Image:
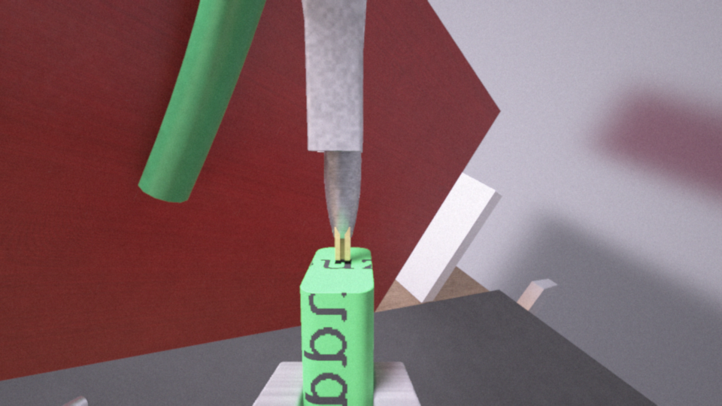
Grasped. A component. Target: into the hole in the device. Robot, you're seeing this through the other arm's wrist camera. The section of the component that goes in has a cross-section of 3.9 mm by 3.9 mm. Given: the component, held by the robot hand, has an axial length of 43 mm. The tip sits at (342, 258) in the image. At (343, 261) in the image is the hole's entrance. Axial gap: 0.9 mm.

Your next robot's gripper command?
It's lined up and straight, so guide it straight in.
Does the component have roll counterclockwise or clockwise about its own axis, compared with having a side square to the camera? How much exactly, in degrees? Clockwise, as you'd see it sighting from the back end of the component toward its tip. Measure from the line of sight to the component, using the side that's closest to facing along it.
Unclear from this view: somewhere between 28 degrees clockwise and 4 degrees counterclockwise. I'd look again from closer, or from another side.
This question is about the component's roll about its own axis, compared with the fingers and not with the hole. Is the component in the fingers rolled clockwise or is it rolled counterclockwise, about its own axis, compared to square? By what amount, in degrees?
Can't tell exactly from this view: somewhere between 15 degrees clockwise and 17 degrees counterclockwise. I'd look again from closer, or from another side.
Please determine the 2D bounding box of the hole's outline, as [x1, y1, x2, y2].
[334, 259, 351, 264]
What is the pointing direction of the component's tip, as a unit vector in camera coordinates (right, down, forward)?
[0.00, 0.99, 0.14]
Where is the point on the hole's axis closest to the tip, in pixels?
(343, 258)
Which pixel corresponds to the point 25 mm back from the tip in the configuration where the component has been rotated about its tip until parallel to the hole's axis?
(342, 165)
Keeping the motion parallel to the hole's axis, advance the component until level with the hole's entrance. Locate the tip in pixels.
(342, 261)
